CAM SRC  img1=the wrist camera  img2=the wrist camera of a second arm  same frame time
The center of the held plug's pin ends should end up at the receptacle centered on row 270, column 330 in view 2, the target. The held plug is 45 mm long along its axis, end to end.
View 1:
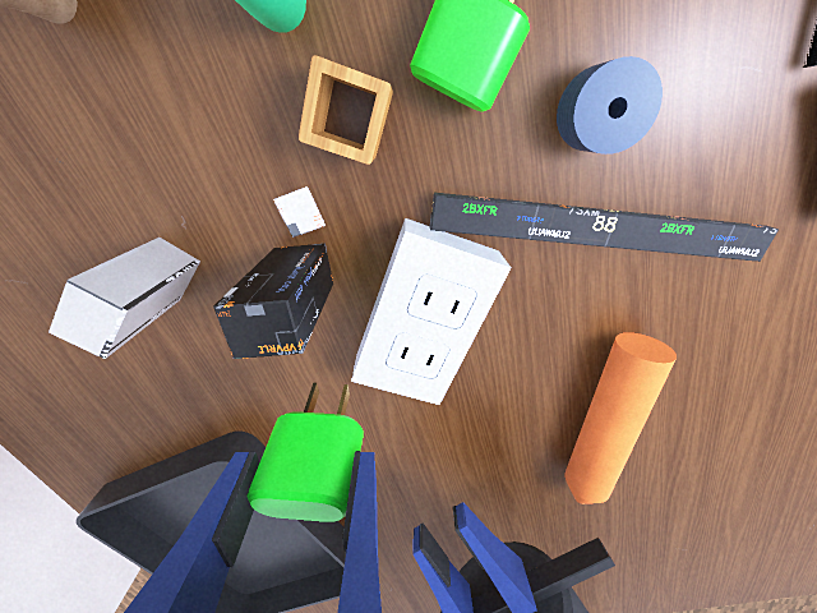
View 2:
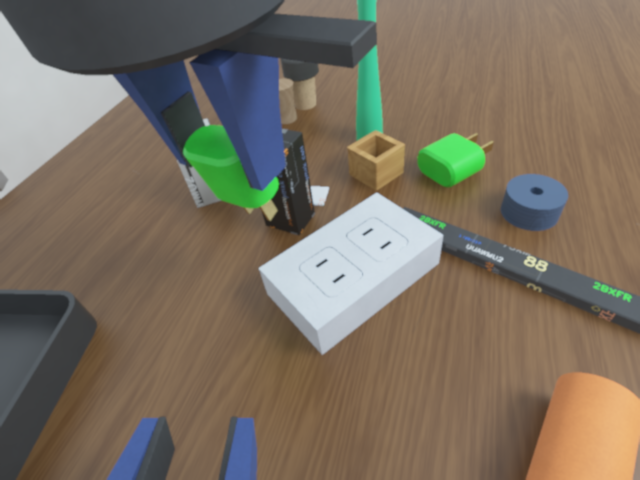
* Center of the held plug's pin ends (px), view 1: (331, 387)
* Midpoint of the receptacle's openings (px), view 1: (417, 356)
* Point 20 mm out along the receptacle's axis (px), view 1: (419, 385)
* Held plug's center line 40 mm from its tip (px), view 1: (302, 492)
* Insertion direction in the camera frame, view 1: [-0.01, -0.45, 0.89]
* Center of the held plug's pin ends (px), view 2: (262, 212)
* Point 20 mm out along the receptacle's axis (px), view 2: (326, 241)
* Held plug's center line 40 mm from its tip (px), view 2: (221, 151)
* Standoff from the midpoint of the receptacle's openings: 22.4 mm
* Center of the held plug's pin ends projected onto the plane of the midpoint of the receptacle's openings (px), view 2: (271, 244)
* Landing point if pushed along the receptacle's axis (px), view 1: (340, 355)
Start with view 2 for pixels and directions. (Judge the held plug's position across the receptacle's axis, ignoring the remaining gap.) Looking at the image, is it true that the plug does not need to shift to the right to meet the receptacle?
No
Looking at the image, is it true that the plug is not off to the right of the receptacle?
Yes
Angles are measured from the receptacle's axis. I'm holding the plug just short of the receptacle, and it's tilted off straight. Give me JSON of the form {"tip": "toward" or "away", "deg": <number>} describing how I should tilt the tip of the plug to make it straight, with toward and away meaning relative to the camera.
{"tip": "toward", "deg": 6}
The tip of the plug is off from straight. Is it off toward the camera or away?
away
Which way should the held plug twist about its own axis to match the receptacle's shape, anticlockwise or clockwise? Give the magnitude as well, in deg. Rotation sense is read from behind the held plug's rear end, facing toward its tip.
Clockwise, 20 deg
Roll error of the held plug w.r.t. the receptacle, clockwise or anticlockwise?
Anticlockwise
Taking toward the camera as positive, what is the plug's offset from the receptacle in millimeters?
-25.2 mm
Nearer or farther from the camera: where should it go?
nearer
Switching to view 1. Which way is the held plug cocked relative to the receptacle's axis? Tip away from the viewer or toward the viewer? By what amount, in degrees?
Toward, 14 deg
